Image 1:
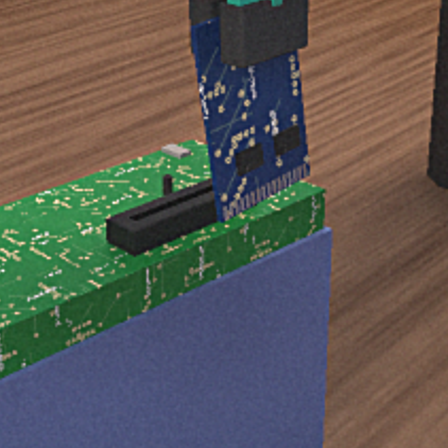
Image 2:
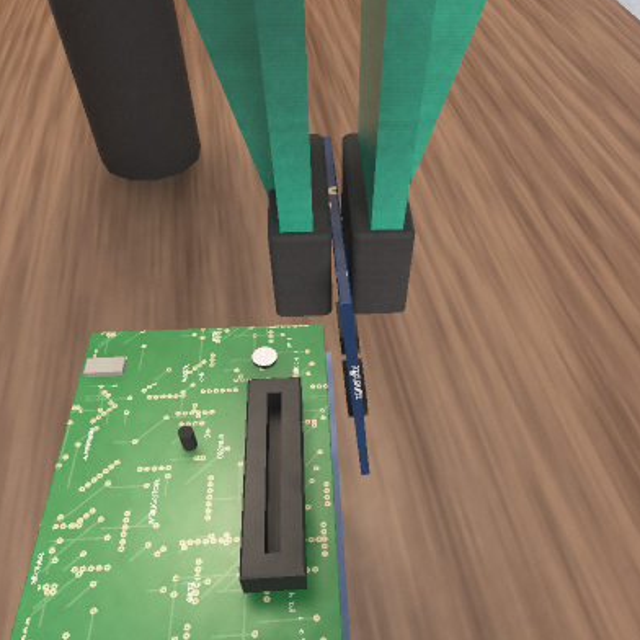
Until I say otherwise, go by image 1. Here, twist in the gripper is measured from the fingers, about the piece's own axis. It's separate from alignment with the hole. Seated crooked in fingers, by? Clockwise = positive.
-2°

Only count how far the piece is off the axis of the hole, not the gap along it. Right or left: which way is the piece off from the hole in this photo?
It's off to the right.

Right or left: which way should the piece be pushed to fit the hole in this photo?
It should be pushed to the left.

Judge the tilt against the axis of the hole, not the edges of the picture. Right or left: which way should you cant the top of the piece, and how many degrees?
Right, 7 degrees

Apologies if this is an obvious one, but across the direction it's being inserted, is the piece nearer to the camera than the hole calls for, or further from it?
nearer

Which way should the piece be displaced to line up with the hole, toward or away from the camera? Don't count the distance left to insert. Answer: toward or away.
away
